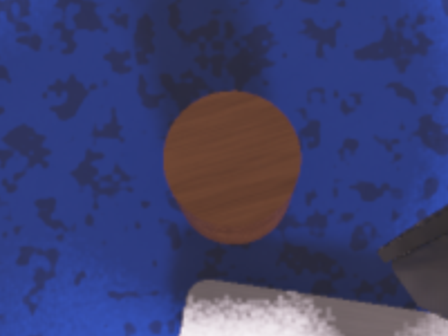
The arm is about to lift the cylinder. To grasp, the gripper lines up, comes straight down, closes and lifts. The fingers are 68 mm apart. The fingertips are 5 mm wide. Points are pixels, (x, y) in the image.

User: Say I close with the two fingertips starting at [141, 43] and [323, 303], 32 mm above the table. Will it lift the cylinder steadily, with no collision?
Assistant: Yes.
